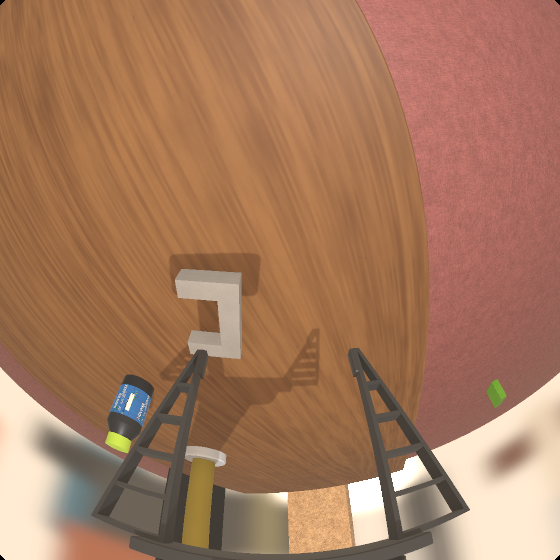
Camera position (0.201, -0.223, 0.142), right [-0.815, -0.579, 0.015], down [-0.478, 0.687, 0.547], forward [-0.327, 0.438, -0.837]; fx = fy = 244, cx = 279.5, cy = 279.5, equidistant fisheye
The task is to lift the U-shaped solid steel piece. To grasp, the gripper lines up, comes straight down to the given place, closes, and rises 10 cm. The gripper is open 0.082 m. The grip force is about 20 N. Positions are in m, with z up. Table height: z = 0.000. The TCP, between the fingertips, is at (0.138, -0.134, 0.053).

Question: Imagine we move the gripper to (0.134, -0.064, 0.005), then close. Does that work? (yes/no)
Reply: no

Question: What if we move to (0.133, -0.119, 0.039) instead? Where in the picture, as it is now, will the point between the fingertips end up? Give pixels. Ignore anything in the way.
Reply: (270, 352)

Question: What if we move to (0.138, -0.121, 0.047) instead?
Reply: (266, 357)

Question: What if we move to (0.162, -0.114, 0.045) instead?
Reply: (226, 346)

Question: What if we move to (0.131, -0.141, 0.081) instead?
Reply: (297, 393)

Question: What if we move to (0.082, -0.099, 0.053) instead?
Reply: (311, 402)

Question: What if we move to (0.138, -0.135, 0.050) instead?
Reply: (279, 349)
